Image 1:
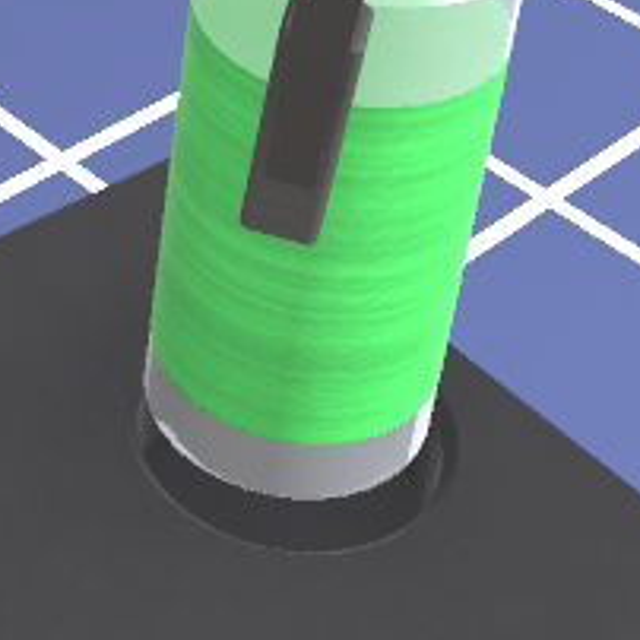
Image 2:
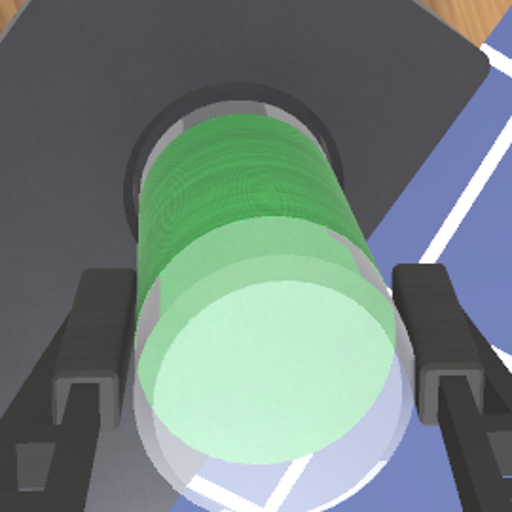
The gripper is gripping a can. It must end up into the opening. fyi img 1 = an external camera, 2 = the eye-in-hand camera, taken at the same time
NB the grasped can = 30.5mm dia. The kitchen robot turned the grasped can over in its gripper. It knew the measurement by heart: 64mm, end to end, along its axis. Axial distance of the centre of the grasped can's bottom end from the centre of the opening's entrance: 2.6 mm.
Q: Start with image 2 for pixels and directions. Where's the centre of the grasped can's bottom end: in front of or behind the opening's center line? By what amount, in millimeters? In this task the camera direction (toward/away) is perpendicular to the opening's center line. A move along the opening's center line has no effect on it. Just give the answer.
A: 1.0 mm in front
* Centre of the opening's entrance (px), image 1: [291, 422]
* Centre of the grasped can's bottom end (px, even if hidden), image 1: [284, 403]
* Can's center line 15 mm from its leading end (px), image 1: [302, 297]
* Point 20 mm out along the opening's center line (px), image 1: [315, 281]
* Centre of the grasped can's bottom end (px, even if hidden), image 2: [235, 189]
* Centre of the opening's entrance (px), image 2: [235, 189]
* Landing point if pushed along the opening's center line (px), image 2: [234, 183]
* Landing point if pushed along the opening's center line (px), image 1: [281, 420]
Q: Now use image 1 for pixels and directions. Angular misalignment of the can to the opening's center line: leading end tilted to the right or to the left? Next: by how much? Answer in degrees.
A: 0.1° left
